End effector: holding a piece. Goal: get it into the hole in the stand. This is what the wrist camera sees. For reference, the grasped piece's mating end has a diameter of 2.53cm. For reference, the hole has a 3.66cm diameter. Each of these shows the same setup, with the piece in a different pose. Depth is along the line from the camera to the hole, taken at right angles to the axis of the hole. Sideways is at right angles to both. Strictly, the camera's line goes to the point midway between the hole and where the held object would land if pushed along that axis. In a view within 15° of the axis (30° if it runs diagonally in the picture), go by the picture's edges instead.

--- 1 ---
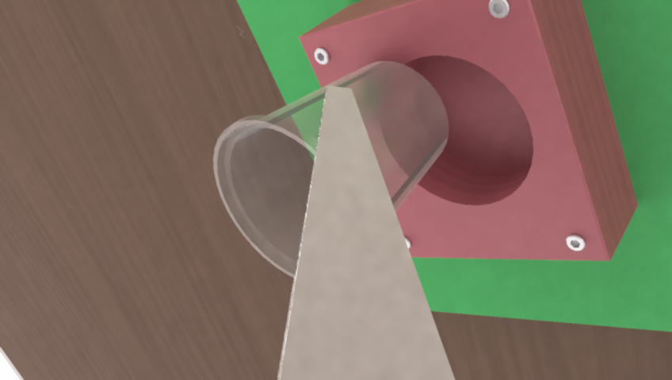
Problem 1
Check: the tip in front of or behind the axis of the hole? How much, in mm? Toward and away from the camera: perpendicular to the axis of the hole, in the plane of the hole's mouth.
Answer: 4.0 mm behind
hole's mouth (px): (451, 134)

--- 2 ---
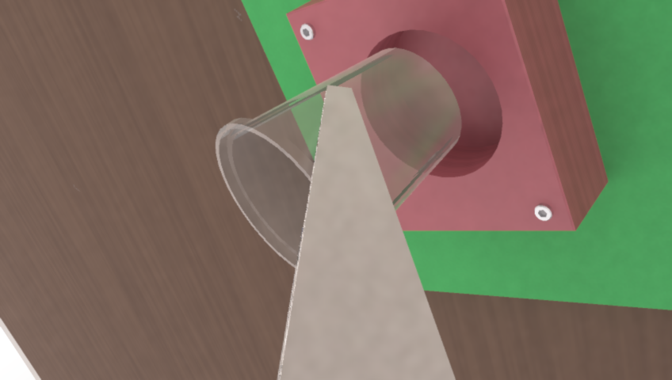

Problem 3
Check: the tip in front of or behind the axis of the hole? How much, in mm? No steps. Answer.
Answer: 6.0 mm in front
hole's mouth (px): (427, 107)

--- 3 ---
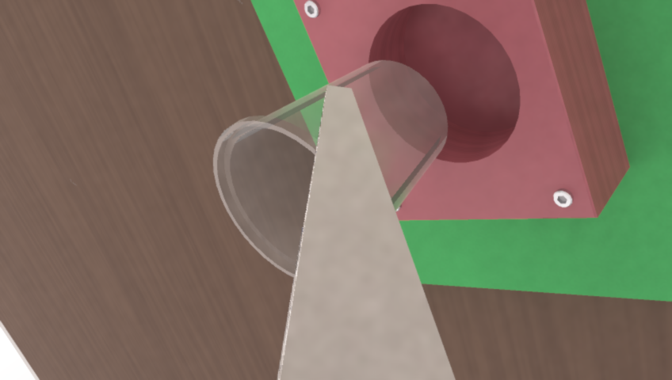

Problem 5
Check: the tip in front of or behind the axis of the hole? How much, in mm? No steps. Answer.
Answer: 8.7 mm behind
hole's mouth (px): (439, 87)
